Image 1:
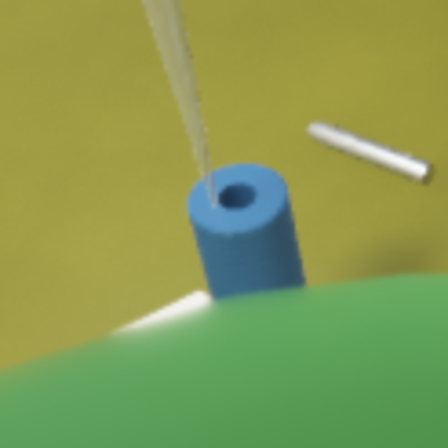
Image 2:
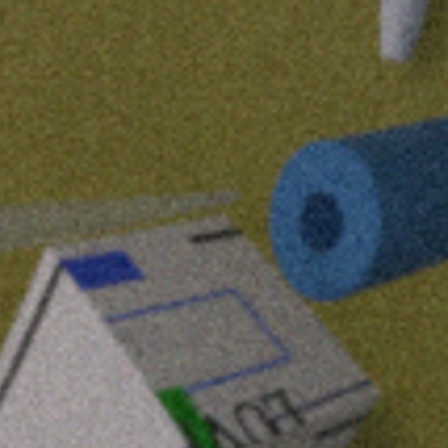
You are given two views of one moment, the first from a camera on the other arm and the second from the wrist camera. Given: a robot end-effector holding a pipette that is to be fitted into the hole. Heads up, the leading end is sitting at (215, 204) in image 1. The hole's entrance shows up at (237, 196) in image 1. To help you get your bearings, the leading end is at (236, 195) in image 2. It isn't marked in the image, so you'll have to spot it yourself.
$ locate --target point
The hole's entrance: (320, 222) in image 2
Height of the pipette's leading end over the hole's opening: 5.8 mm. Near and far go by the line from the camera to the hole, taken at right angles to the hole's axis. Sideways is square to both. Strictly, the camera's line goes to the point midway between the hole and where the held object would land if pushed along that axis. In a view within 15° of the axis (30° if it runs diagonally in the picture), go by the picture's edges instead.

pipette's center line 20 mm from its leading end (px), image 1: (189, 104)
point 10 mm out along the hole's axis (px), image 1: (226, 148)
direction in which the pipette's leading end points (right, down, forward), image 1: [0.06, 0.68, 0.73]
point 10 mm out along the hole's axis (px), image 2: (257, 237)
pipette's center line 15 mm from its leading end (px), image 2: (127, 211)
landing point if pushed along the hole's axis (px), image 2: (272, 188)
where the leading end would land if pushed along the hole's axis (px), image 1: (222, 232)
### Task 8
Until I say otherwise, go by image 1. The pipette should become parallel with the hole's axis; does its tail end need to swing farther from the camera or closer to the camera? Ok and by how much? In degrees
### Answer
2° farther
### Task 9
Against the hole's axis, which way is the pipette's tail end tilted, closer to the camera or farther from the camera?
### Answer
closer
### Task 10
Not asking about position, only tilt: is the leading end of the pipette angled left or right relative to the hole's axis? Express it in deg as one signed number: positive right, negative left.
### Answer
+1
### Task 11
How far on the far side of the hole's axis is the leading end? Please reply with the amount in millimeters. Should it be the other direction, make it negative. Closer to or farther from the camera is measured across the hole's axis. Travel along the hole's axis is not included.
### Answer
-7.1
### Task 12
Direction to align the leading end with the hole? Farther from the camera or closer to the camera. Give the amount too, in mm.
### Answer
7.1 mm farther
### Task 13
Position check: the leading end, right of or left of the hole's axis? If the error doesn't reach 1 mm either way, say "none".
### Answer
left
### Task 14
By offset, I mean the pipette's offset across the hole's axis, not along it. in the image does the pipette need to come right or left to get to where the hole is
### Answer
right
